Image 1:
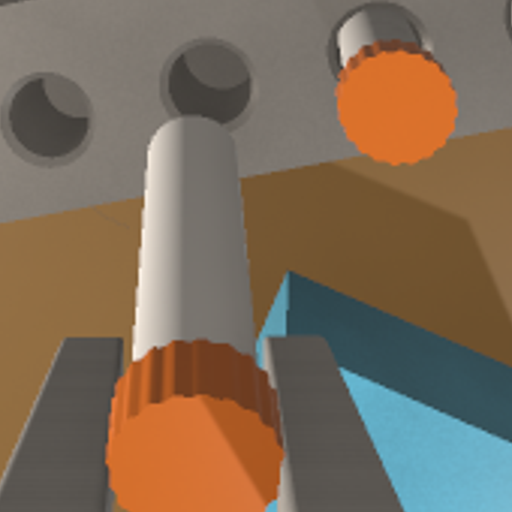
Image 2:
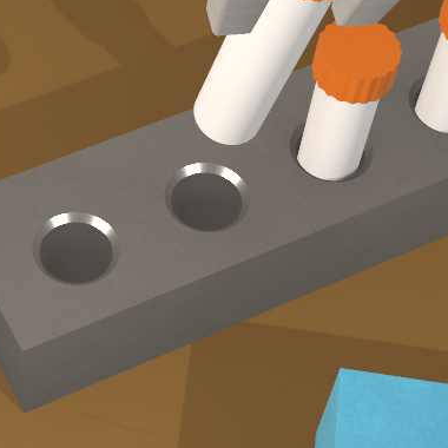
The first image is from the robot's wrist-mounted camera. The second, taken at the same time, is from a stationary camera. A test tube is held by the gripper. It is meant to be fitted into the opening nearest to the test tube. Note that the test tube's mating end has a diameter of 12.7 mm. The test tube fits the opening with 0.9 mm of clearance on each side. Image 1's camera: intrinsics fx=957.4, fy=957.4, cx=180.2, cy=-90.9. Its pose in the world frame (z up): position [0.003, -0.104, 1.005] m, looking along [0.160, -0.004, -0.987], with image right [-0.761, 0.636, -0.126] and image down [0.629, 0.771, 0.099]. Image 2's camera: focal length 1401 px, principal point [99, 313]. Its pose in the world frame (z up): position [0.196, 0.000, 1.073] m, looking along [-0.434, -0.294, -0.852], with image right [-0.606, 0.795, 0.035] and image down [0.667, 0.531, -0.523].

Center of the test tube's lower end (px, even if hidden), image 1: [192, 152]
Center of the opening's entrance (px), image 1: [209, 87]
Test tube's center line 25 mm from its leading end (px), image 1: [193, 261]
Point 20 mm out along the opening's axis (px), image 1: [196, 124]
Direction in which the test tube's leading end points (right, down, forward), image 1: [0.01, -0.27, 0.96]
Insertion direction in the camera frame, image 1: [0.13, -0.10, 0.99]
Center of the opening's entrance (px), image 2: [207, 197]
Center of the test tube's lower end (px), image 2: [225, 117]
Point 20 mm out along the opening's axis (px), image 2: [217, 134]
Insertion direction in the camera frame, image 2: [-0.03, 0.52, 0.85]
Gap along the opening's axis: 27.0 mm
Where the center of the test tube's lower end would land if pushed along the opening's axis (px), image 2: [210, 203]
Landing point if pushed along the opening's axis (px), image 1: [210, 97]
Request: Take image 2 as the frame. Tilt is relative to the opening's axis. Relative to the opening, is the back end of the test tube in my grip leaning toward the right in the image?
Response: Yes
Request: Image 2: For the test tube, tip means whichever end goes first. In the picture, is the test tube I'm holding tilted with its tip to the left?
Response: Yes
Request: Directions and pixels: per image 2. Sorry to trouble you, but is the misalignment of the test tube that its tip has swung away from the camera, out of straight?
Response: Yes
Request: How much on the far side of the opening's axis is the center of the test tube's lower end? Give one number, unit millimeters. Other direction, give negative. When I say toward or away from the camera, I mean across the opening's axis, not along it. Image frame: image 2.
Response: -1.5
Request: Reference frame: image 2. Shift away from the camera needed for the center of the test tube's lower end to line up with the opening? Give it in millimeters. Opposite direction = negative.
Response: 1.5
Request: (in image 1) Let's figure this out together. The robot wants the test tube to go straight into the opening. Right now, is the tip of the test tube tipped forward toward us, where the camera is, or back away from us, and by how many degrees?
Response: Forward toward us, 7.5 degrees.
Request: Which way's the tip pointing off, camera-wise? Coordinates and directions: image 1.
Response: Toward the camera.
